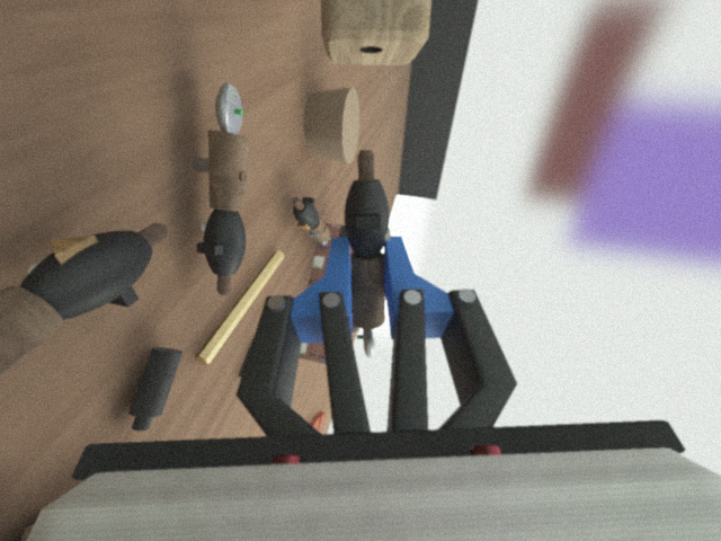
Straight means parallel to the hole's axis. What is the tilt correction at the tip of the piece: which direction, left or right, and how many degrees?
Right, 2°
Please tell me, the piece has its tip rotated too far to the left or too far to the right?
Too far to the left.
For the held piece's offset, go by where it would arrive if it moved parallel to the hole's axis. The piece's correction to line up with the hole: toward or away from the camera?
Toward
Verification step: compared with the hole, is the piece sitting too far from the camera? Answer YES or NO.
YES
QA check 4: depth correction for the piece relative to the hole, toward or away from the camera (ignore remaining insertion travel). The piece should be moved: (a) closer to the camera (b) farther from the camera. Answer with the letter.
a
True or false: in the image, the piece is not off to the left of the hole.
False
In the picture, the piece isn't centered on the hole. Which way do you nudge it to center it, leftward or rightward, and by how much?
Rightward, 1 mm
